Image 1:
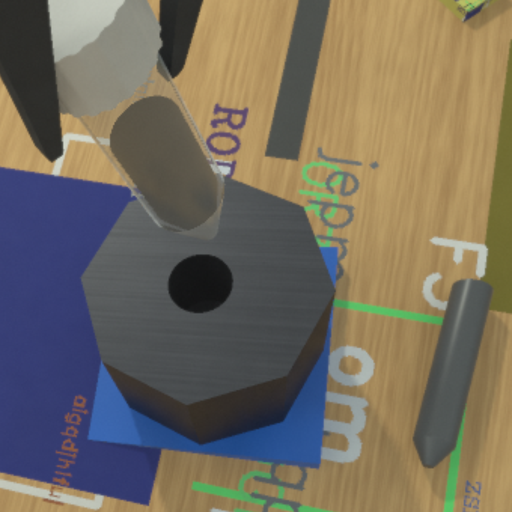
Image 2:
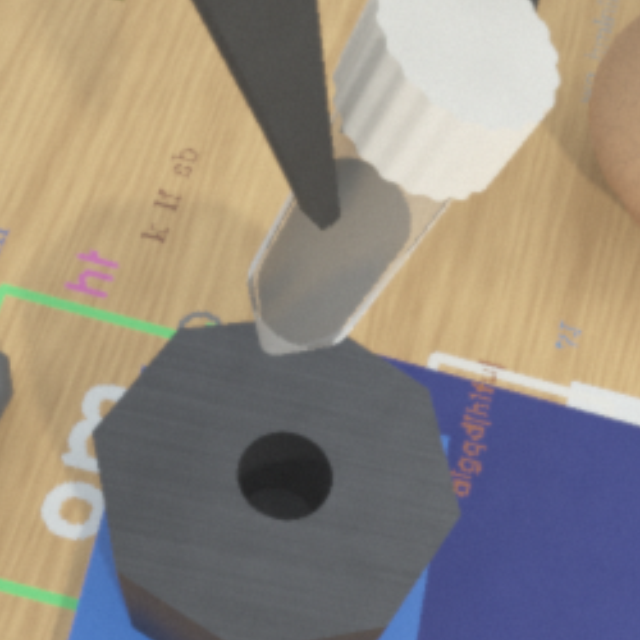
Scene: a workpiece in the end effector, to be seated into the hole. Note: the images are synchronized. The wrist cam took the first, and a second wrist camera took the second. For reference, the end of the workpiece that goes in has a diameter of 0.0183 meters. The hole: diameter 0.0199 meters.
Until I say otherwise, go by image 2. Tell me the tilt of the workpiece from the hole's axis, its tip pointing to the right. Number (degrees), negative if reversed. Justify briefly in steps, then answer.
Tip at (272, 342)
50 mm back along its center line: (389, 163)
If it were straight, that would be at (296, 139)
The difference has a component of 95.6 px to the right
At about 7.97 px/mm, that's 95.6 / 7.97 = 12.0 mm
Its tail end leans asin(12.0 / 50) = 14° that way, so its tip points to the left
Final answer: -14
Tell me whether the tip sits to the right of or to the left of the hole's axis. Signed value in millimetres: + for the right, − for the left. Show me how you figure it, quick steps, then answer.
Tip at (272, 342), hole at (285, 475)
Gap along the axis ≈ 40.5 mm
Pushed straight in, it lands at (260, 440)
Its miss has a component of 29.6 px to the left
Scale that way ≈ 4.85 px/mm
Offset = 29.6 / 4.85 = 6.1 mm
Final answer: -6.1
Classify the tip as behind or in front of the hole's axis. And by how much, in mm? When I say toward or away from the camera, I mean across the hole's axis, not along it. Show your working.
Image 2: tip at (272, 342), hole at (285, 475)
Image 1: tip at (208, 231), hole at (200, 283)
Let g be the gap along the axis, d the offset away from image 2's camera, and s the offset to the right in image 2
s ≈ -6.1 mm
In image 2 it looks 21.8 mm out along the axis: 0.39 g + 0.92 d + 0.03 s = 21.8
In image 1 it looks 11.8 mm out along the axis: 0.47 g - 0.86 d + 0.2 s = 11.8
Solving: g = 40.2 mm, d = 6.8 mm
Final answer: 6.8 mm behind
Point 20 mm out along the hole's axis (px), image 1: (193, 249)
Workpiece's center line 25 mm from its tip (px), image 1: (172, 173)
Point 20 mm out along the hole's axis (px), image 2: (293, 435)
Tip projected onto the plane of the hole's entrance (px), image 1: (218, 303)
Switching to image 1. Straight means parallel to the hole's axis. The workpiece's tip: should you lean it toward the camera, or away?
away
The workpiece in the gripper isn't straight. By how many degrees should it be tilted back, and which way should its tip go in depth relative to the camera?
2°, tip away from the camera
